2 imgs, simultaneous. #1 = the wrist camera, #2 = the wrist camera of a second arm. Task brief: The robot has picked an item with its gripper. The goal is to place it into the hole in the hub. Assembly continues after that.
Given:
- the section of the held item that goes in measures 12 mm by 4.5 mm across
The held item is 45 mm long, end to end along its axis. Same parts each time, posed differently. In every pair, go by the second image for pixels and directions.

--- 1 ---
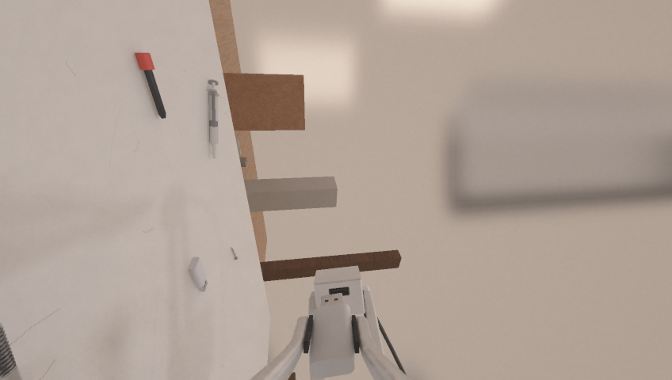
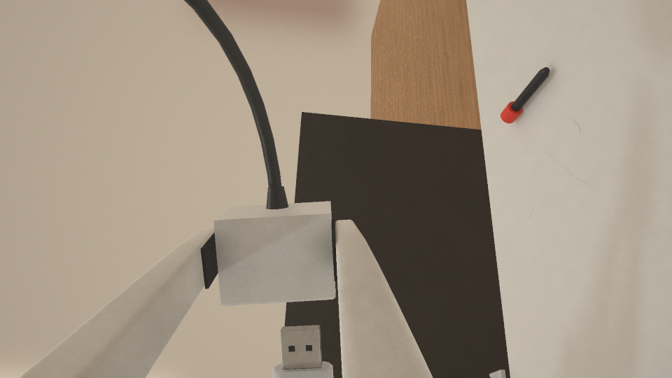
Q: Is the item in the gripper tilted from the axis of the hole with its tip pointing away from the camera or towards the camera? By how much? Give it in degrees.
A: Away, 7 degrees
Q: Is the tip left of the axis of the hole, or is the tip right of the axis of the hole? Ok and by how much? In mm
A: Right, 4.2 mm
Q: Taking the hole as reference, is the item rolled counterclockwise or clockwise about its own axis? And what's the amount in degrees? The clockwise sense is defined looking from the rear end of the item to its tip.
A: Counterclockwise, 3 degrees
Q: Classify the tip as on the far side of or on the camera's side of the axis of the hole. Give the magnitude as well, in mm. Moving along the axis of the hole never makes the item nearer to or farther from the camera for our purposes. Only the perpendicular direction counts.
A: Far side, 3.8 mm
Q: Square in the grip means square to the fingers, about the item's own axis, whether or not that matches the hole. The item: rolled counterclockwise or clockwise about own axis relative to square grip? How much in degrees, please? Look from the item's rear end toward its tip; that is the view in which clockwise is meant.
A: Counterclockwise, 9 degrees
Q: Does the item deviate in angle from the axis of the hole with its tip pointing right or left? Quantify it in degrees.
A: Right, 1 degree
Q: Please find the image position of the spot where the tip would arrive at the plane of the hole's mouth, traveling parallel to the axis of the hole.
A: (296, 280)
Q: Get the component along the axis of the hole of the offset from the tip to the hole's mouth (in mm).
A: 15.1 mm

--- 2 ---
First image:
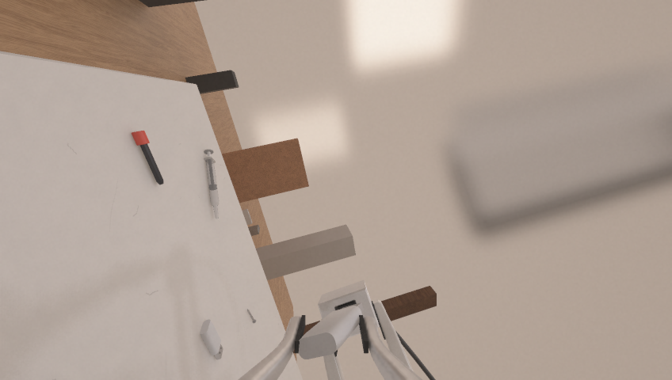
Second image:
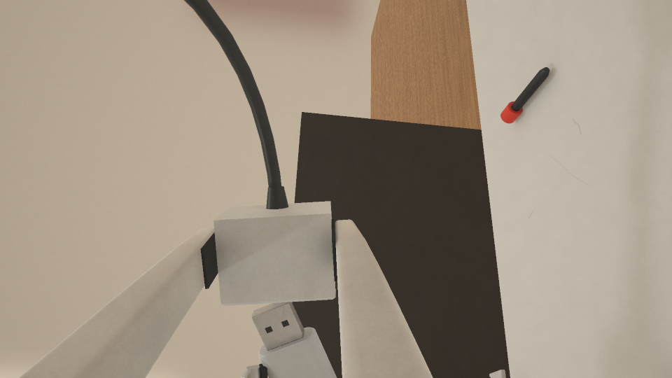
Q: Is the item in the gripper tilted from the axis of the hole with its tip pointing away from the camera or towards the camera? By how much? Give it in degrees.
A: Towards, 3 degrees
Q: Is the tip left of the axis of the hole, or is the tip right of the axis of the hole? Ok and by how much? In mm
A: Left, 4.2 mm
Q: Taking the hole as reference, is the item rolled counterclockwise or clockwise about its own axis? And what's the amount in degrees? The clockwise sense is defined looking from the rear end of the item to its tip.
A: Counterclockwise, 1 degree
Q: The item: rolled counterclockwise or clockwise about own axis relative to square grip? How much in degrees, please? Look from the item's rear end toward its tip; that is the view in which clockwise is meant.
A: Counterclockwise, 20 degrees
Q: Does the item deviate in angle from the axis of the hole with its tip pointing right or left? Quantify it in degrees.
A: Left, 19 degrees
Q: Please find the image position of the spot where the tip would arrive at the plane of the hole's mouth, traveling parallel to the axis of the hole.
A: (268, 286)
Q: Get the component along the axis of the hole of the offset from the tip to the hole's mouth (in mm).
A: 6.3 mm

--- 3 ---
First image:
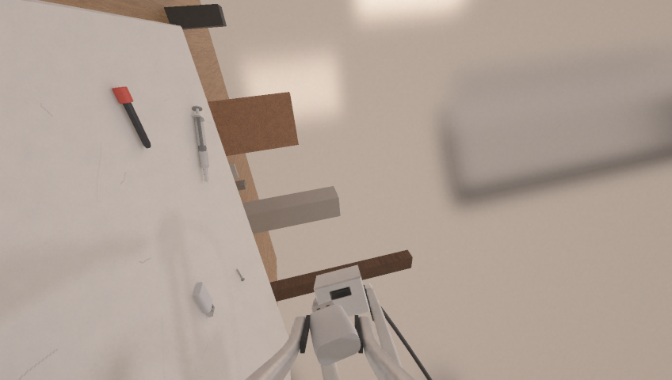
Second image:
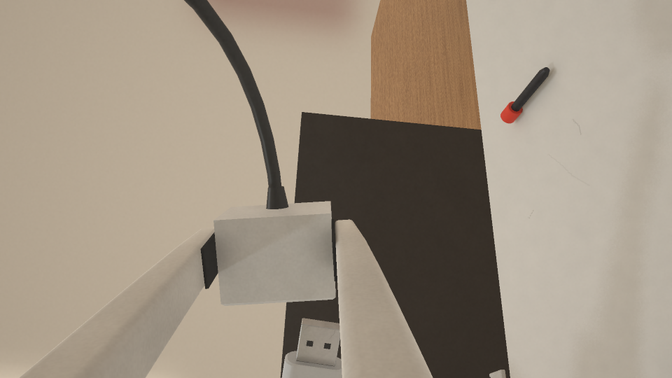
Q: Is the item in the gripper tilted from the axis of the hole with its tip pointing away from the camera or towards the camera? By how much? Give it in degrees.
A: Towards, 5 degrees
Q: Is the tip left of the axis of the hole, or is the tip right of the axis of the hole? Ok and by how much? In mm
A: Right, 10.7 mm
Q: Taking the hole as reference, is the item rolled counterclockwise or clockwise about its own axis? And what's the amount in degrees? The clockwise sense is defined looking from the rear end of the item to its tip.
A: 0 degrees
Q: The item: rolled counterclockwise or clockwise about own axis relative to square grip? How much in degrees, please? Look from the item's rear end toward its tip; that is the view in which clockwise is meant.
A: Counterclockwise, 15 degrees
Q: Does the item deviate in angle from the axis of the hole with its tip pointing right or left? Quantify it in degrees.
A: Right, 12 degrees
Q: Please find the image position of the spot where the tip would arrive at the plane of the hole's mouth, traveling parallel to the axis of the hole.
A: (319, 283)
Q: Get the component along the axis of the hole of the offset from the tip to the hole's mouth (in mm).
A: 12.6 mm

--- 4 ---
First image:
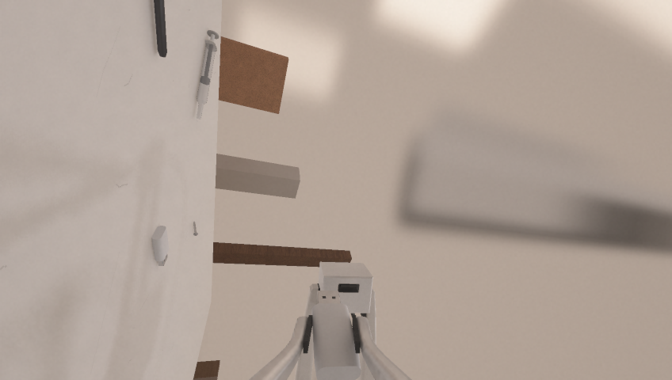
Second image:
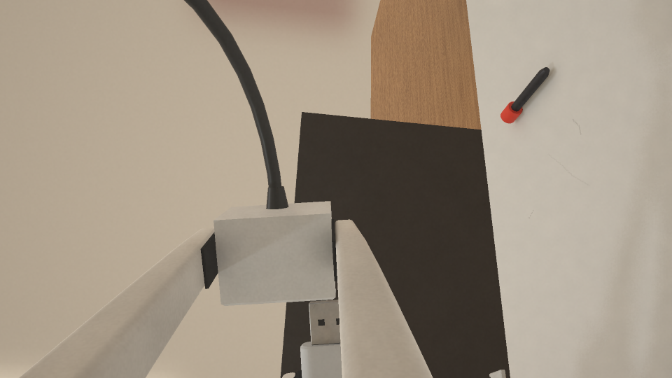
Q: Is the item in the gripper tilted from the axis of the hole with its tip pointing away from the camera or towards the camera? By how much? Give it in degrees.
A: Away, 12 degrees
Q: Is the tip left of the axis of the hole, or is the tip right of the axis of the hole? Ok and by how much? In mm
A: Right, 13.3 mm
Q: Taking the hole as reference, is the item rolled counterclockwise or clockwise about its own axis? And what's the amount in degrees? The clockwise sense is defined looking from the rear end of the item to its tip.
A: 0 degrees
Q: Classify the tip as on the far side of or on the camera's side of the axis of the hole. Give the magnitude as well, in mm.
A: Camera's side, 1.7 mm
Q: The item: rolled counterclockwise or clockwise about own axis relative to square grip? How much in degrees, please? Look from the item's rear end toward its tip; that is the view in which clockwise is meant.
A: Clockwise, 7 degrees
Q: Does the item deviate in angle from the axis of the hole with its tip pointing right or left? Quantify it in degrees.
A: Right, 1 degree
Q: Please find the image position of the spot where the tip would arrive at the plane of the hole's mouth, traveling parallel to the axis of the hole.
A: (328, 283)
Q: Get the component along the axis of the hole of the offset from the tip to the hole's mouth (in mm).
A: 5.5 mm
